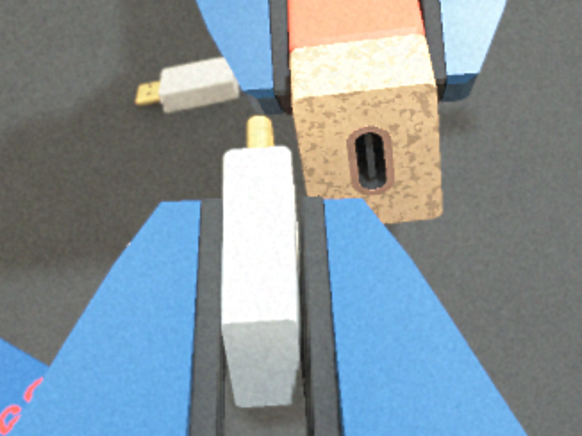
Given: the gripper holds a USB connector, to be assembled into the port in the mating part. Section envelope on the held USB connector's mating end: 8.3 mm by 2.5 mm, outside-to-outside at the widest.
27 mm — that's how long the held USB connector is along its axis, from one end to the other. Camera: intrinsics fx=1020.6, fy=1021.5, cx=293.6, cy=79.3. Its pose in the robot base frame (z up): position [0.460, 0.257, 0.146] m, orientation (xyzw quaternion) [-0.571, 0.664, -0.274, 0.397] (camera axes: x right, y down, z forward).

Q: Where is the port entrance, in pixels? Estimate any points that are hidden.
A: [371, 161]

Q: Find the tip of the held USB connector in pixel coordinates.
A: [261, 143]

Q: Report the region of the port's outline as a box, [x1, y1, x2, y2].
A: [354, 132, 386, 189]

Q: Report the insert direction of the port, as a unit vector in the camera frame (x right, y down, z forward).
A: [-0.03, -0.65, 0.76]

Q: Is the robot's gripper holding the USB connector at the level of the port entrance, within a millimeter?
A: Yes

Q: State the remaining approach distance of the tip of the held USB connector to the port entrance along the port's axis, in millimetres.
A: 0 mm

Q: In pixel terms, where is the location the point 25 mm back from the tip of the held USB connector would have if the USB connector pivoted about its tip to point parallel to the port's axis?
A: [264, 343]

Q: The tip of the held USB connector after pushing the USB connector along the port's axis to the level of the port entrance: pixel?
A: [261, 142]

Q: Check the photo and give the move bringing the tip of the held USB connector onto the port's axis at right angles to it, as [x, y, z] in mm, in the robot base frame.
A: [0.4, -10.8, -5.7]

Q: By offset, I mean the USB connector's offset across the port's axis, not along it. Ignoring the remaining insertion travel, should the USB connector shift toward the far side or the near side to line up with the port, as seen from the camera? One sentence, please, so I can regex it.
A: It should shift toward the far side.

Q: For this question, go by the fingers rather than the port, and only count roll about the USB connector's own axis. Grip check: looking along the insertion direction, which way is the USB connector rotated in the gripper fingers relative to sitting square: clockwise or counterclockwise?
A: Counterclockwise

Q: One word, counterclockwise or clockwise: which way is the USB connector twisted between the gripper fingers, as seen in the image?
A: counterclockwise

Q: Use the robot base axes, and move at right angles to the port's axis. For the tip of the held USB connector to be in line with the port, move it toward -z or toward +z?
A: -z

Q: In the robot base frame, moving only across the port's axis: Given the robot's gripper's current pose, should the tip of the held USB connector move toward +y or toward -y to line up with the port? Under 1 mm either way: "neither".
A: -y

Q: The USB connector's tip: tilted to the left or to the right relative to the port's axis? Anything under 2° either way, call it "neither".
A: neither

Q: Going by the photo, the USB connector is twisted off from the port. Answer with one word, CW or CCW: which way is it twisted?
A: CW

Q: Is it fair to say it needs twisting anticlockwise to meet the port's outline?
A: Yes

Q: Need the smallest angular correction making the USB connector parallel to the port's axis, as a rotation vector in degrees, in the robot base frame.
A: [0, 0, 0]
